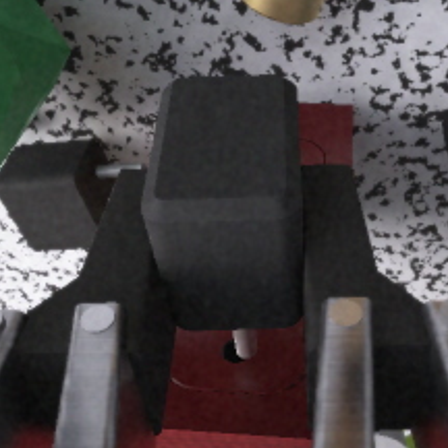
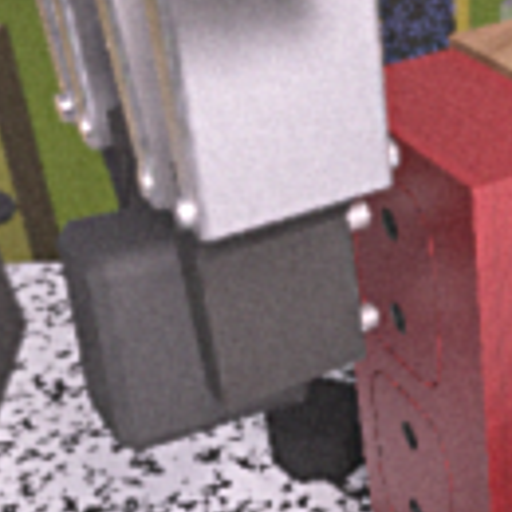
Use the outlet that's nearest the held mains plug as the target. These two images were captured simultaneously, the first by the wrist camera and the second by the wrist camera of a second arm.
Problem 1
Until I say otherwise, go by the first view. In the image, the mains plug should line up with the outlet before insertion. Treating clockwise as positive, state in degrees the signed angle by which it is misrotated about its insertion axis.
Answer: -6°
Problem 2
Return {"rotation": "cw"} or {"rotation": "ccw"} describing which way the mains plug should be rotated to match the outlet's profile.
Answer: {"rotation": "cw"}
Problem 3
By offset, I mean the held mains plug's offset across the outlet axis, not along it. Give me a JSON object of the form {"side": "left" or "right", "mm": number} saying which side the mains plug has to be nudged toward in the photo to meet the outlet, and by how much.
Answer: {"side": "left", "mm": 1}
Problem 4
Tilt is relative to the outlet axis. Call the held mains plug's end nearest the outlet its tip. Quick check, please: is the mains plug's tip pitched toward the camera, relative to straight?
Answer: No
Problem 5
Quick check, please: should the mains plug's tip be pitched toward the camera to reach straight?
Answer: Yes
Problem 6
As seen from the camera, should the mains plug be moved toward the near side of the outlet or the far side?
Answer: far
